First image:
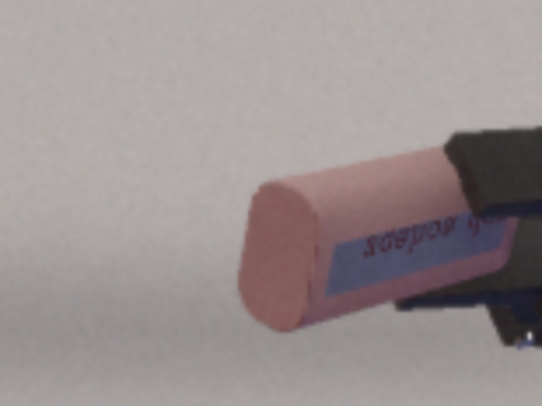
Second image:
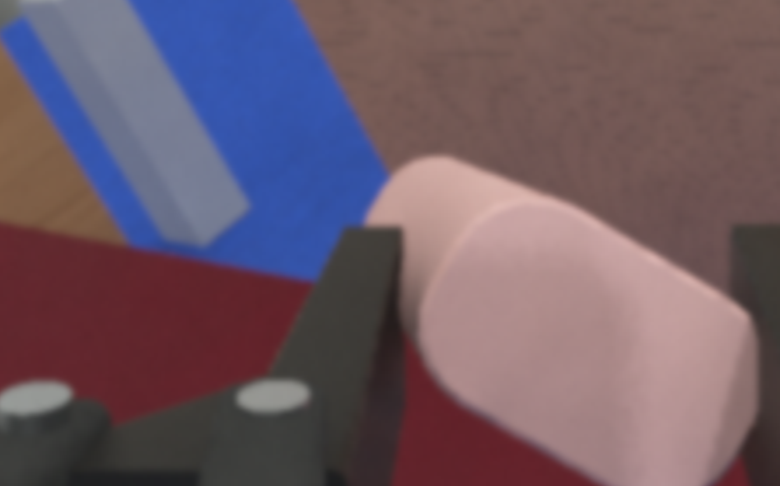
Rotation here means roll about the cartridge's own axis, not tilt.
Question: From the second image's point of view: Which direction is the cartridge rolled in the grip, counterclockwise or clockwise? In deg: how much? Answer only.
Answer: clockwise, 31°

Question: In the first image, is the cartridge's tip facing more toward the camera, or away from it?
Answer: toward

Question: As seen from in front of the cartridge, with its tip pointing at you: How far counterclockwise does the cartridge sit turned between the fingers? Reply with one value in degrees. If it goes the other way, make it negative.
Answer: 31
